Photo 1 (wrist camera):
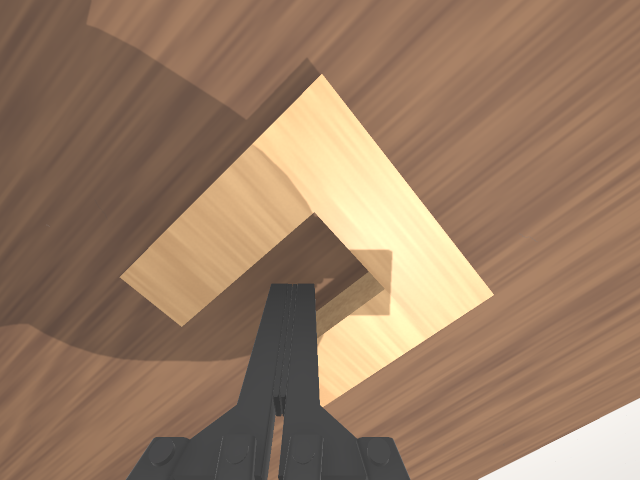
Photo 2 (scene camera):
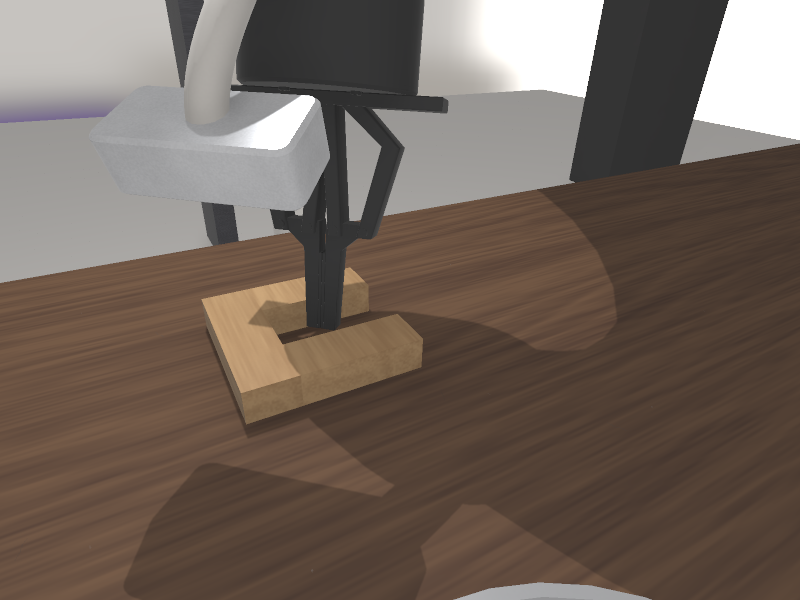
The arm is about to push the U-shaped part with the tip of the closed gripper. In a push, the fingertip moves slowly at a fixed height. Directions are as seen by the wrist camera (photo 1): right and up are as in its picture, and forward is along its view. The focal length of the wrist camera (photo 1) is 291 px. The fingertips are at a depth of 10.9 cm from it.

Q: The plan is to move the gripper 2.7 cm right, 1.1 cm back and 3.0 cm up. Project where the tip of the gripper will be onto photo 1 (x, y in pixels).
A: [369, 210]

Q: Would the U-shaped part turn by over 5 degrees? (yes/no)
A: no

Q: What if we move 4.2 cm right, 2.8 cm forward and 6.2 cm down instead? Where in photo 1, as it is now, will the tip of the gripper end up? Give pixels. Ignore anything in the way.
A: [389, 414]

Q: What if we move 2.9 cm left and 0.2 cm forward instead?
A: [218, 292]
